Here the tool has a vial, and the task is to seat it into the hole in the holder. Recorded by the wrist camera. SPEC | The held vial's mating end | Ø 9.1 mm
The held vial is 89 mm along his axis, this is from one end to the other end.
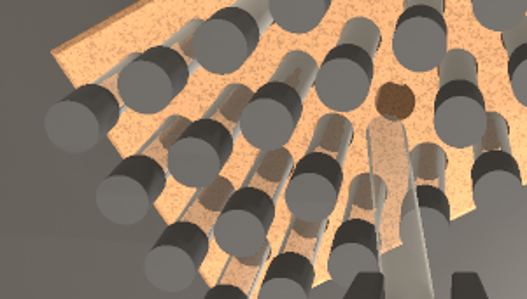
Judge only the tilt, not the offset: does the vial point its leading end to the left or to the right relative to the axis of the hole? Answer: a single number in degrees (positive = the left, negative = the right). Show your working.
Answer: Leading end at [385, 131]
50 mm back along its center line: [402, 253]
If it were straight, that would be at [371, 205]
The difference has a component of 29.0 px to the right
At about 5.39 px/mm, that's 29.0 / 5.39 = 5.4 mm
Its tail end leans asin(5.4 / 50) = 6° that way, so its leading end points to the left
So: 6
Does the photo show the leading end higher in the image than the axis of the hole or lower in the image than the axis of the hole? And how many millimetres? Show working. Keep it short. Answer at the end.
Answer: Leading end at [385, 131], hole at [395, 101]
Gap along the axis ≈ 26.0 mm
Pushed straight in, it lands at [390, 102]
Its miss has a component of 1.4 px toward the bottom of the picture
Scale that way ≈ 3.95 px/mm
Offset = 1.4 / 3.95 = 0.4 mm
So: 0.4 mm lower
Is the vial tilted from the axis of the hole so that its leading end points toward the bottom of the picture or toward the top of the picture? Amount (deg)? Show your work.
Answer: Leading end at [385, 131]
50 mm back along its center line: [402, 253]
If it were straight, that would be at [371, 205]
The difference has a component of 50.3 px toward the bottom of the picture
At about 5.03 px/mm, that's 50.3 / 5.03 = 10.0 mm
Its tail end leans asin(10.0 / 50) = 12° that way, so its leading end points toward the top of the picture
So: 12° up
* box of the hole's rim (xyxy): [374, 81, 415, 121]
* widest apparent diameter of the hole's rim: 41 px
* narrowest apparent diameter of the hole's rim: 40 px
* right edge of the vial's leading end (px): [403, 130]
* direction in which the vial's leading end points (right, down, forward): [-0.12, -0.59, 0.80]
